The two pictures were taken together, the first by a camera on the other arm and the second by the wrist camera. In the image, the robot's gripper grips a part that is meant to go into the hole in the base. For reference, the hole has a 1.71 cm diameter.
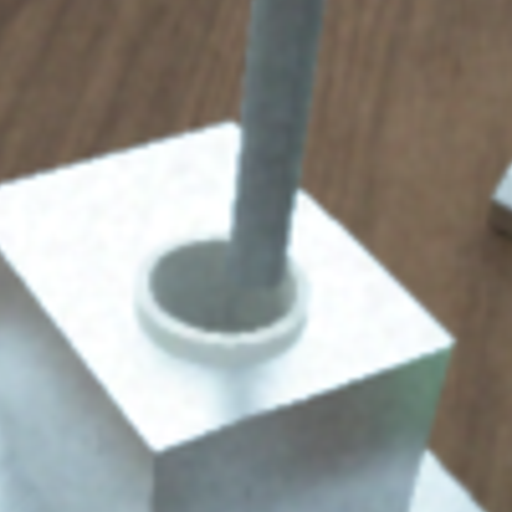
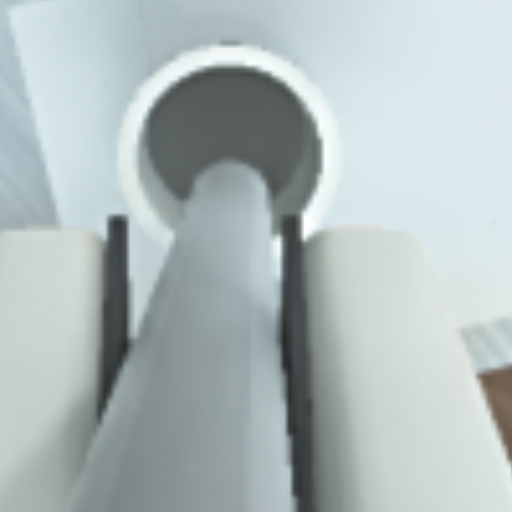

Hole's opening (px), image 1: [223, 285]
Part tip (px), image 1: [255, 269]
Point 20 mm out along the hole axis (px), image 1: [238, 131]
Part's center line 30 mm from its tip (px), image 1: [285, 29]
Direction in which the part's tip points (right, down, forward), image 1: [-0.04, 0.64, 0.77]
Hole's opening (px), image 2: [229, 157]
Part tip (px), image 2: [230, 200]
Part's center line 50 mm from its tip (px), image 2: [219, 271]
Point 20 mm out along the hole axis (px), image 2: [232, 177]
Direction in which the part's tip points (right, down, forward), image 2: [0.03, -0.07, 1.00]
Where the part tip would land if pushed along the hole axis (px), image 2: [229, 198]
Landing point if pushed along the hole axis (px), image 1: [254, 280]
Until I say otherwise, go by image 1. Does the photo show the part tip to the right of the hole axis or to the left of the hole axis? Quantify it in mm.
Right, 3.5 mm
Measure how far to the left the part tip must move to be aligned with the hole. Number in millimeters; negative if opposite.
3.5
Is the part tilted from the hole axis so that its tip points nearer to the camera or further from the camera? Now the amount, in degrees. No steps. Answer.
Further, 2°
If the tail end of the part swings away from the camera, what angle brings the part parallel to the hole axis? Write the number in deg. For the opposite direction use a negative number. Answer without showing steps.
2
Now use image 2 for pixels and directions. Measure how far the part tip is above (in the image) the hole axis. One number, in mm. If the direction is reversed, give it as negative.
-3.8
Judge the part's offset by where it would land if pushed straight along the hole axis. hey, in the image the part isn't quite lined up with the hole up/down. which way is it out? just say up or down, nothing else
down
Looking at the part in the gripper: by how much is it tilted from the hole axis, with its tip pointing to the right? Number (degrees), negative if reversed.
2
